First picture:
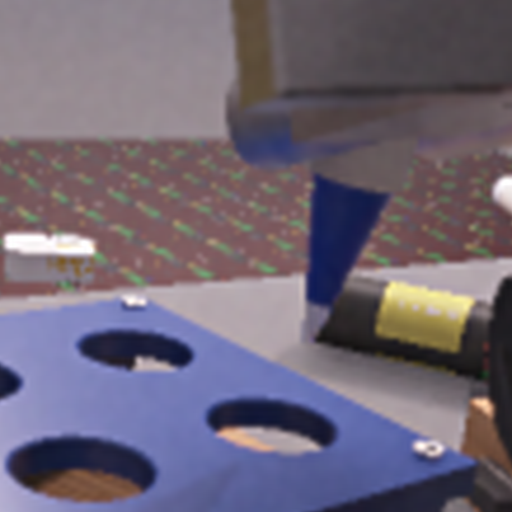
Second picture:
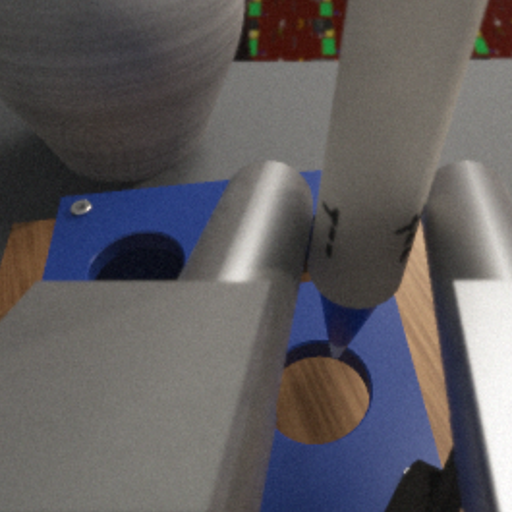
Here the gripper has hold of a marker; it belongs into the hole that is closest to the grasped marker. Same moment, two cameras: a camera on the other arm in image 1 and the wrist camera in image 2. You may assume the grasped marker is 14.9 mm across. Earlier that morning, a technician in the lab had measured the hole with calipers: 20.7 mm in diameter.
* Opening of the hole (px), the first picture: (272, 423)
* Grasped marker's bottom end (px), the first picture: (307, 342)
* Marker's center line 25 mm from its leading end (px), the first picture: (351, 187)
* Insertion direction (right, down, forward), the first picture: [-0.11, 0.94, 0.32]
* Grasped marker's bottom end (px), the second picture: (335, 354)
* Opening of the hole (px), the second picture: (317, 389)
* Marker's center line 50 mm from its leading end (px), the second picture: (379, 160)
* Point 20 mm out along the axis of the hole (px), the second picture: (317, 326)
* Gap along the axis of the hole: 14.0 mm
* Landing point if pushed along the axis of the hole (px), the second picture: (334, 397)
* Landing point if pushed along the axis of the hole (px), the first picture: (295, 425)
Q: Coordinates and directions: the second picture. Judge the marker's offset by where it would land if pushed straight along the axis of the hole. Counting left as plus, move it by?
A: 3.4 mm
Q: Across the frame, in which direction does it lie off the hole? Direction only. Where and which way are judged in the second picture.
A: right
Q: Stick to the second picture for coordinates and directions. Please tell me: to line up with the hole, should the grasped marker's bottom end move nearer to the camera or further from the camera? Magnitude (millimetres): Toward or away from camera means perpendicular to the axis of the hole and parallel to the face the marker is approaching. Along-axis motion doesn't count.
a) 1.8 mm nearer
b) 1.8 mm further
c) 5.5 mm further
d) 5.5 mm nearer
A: b
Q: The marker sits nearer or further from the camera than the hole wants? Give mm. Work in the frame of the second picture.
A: Nearer, 1.8 mm.
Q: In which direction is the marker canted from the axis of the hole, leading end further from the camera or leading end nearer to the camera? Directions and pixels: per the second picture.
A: Further
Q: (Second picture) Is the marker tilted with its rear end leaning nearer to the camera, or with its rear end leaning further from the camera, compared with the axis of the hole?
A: Nearer
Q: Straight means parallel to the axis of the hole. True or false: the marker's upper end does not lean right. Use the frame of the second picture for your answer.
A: false
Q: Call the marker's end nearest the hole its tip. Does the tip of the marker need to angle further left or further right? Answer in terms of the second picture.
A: Further right
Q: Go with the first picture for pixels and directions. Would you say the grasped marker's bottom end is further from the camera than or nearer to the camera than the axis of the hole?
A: Further
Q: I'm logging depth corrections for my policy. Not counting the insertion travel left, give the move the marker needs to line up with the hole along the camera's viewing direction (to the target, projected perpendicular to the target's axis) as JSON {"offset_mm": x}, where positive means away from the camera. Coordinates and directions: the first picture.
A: {"offset_mm": -0.6}
